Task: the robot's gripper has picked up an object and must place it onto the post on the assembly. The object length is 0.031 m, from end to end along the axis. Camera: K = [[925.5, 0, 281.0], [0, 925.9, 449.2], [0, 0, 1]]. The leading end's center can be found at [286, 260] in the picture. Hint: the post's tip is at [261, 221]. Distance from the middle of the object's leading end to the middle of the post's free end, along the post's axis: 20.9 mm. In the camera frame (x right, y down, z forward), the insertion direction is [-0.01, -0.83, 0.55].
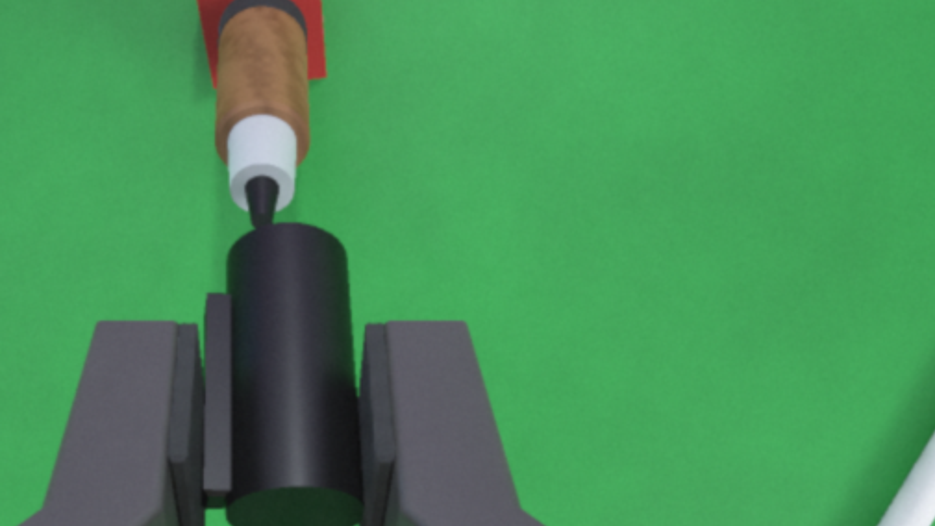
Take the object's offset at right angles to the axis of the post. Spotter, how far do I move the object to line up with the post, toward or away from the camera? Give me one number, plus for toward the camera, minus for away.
-13.5 mm
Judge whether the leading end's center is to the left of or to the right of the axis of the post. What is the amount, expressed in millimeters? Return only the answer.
3.0 mm right
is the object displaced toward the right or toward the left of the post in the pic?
toward the right
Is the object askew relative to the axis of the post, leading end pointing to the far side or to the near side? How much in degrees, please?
6.6° to the near side
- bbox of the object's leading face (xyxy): [226, 220, 347, 297]
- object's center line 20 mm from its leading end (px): [292, 417]
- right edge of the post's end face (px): [272, 221]
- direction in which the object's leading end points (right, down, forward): [-0.02, -0.89, 0.45]
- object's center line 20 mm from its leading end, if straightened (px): [289, 405]
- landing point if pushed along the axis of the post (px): [284, 139]
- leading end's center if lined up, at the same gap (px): [261, 339]
